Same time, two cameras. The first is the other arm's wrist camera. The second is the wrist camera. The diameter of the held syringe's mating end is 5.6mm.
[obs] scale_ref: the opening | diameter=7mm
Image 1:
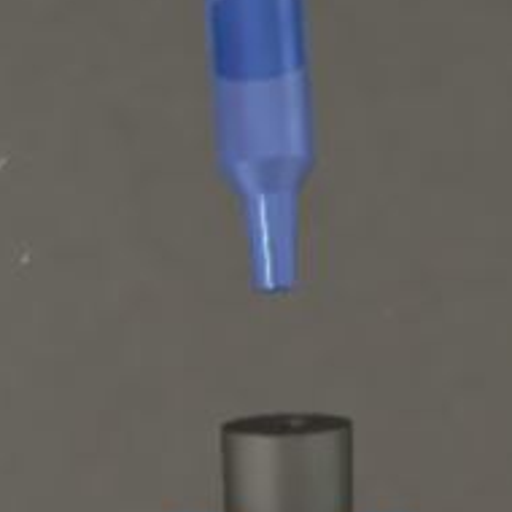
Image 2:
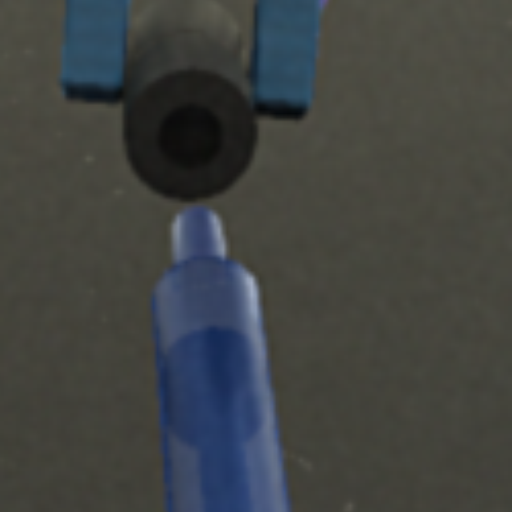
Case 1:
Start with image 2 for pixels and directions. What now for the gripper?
Swing the held syringe's back end 8° closer to the camera, pivoting on its tip. Move the held syringe 3.3 mm closer to the camera. Then push it straight in.
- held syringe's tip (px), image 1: (276, 289)
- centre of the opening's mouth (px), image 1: (286, 424)
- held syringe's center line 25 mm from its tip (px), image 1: (257, 42)
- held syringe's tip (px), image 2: (196, 226)
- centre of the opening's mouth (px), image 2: (190, 137)
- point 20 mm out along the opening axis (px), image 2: (197, 221)
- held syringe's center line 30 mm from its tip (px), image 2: (217, 422)
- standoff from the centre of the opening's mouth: 14.0 mm
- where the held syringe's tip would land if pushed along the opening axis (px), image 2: (191, 168)
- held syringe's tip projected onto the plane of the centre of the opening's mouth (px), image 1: (279, 419)
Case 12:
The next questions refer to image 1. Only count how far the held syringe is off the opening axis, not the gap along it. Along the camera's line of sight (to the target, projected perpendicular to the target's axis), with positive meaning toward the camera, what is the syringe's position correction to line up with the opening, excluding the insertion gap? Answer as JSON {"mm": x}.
{"mm": 3.3}
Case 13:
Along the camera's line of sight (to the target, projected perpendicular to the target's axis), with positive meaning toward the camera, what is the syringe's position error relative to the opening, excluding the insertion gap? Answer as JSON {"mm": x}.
{"mm": -3.3}
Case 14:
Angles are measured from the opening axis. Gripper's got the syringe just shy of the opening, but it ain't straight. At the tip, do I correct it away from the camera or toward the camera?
Away
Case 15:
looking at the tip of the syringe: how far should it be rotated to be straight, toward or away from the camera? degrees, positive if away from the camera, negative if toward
+7°
